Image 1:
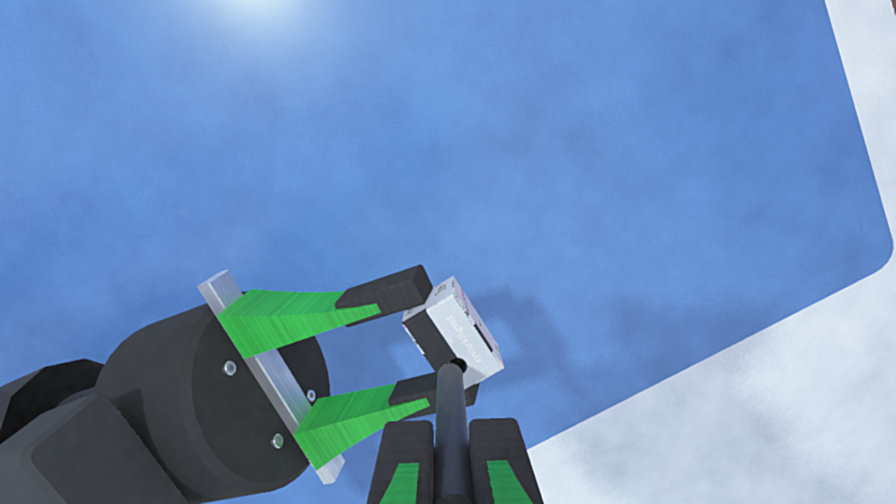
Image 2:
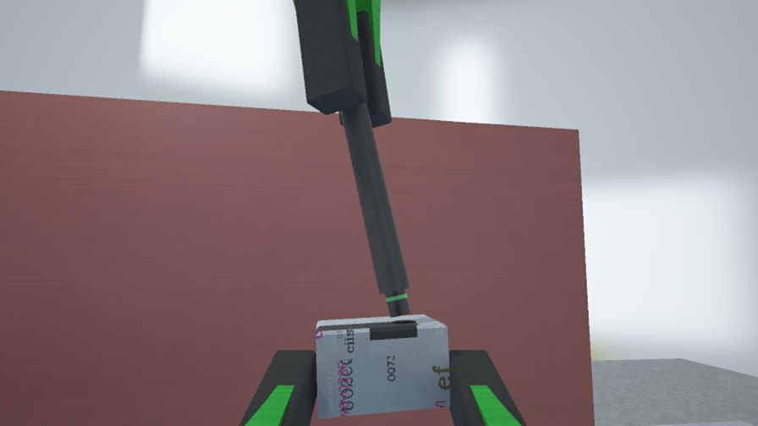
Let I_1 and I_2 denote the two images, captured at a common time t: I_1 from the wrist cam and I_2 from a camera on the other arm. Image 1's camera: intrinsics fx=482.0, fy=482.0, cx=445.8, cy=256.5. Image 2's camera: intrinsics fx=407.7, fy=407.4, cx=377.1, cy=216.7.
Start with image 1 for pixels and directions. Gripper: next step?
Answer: Swing the held part's tail end 10.8° away from the viewer, pivoting on its tip. Move the held part 2 mm to the right. Then guide it straight in.
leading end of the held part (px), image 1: (449, 370)
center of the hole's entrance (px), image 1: (457, 366)
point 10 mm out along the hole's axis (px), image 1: (458, 382)
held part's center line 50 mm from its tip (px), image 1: (451, 444)
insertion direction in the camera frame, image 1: [-0.02, -0.26, 0.97]
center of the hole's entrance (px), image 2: (403, 321)
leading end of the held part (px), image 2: (400, 315)
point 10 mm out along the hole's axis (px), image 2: (401, 280)
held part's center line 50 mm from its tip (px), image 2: (356, 122)
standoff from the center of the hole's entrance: 2 mm
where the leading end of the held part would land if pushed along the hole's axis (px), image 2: (400, 323)
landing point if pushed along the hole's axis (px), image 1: (449, 367)
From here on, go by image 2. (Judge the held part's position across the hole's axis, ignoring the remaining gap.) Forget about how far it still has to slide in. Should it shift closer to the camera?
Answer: No
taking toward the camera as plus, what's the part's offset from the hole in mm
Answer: +2 mm
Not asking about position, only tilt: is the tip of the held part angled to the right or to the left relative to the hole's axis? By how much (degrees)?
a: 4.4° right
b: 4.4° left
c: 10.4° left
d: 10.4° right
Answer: d
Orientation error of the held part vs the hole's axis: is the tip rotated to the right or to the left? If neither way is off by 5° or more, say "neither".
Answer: right
